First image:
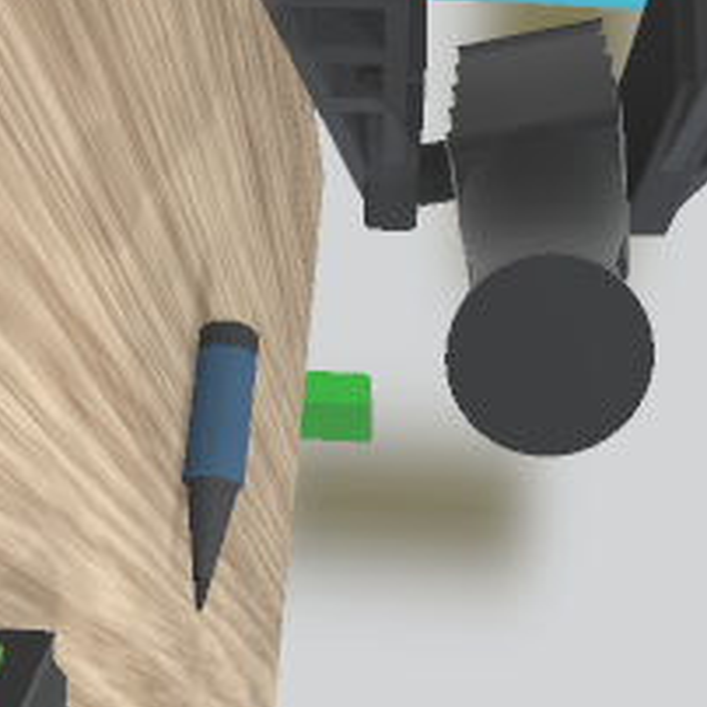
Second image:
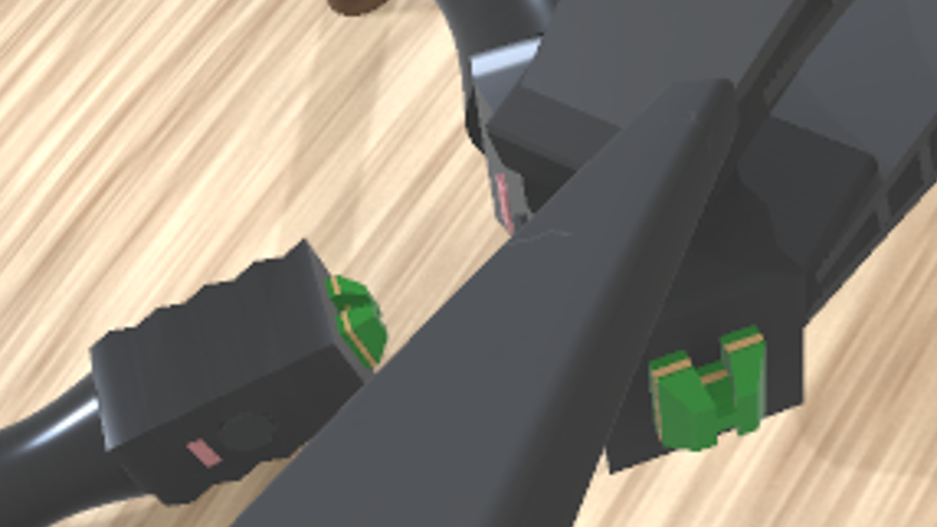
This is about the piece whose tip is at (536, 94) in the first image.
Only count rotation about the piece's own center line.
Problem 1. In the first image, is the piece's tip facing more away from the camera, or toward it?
Away
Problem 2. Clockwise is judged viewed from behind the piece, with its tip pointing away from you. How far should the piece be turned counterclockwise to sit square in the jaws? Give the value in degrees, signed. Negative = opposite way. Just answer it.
-13
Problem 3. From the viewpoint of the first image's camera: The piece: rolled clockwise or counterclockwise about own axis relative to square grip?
Counterclockwise
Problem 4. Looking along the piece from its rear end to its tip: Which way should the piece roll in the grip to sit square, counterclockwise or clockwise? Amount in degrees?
13 degrees clockwise
